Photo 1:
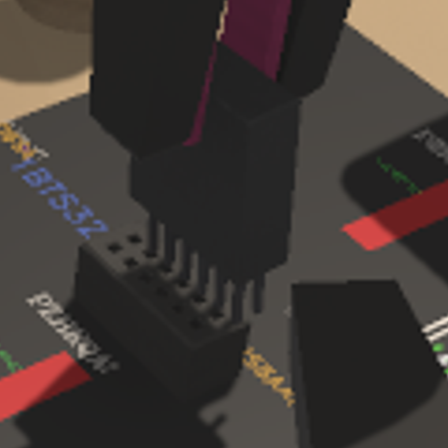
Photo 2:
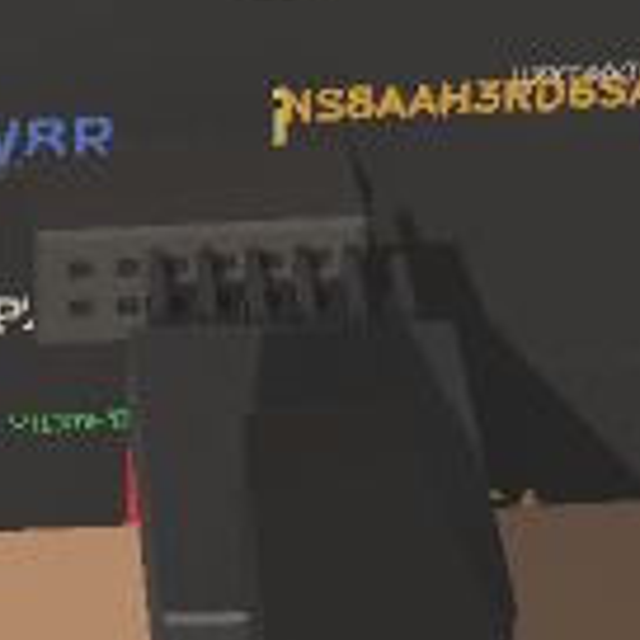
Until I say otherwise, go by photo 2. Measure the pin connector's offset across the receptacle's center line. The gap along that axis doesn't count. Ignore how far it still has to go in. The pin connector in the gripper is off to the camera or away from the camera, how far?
To the camera, 0.9 mm.
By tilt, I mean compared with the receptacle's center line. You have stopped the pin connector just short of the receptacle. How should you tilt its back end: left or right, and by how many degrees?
Right, 3.7°
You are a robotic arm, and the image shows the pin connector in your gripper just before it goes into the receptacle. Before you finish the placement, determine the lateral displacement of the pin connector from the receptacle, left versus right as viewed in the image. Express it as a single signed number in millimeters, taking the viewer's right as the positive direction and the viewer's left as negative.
+3.8 mm
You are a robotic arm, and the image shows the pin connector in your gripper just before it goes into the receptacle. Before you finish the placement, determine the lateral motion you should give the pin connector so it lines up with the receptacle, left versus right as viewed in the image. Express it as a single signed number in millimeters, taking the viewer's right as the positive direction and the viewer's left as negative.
-3.8 mm
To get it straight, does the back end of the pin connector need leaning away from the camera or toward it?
Toward the camera
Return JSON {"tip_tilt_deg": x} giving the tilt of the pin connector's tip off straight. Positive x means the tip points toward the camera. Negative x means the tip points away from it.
{"tip_tilt_deg": 4.6}
